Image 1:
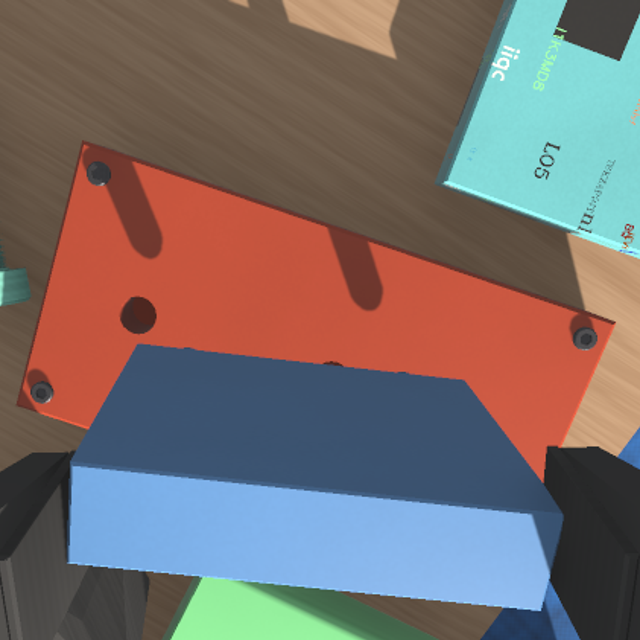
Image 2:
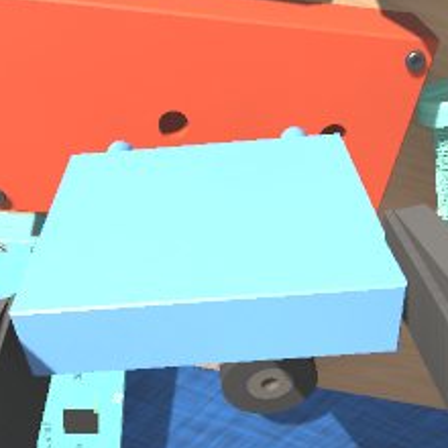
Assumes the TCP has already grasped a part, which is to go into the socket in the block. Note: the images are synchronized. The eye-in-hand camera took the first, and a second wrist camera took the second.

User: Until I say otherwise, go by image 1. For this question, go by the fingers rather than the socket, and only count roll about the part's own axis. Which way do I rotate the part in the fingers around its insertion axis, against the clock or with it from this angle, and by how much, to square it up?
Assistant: Against the clock, 8°
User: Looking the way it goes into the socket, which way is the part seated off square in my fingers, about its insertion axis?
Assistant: Clockwise
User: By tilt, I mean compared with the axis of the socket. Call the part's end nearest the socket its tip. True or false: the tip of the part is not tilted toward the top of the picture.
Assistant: False
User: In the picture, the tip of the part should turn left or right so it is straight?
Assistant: right
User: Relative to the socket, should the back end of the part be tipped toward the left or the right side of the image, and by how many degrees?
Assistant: Toward the left side, 3 degrees
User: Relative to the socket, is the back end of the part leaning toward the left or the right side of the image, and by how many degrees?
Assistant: Toward the right side, 3 degrees
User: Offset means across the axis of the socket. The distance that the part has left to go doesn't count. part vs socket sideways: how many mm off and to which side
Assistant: 14 mm, right
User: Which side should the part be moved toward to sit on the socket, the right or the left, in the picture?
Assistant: left
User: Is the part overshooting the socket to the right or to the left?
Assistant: right
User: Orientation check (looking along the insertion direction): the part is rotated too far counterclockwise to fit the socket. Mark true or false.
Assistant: True
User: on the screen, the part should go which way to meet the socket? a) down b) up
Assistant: b
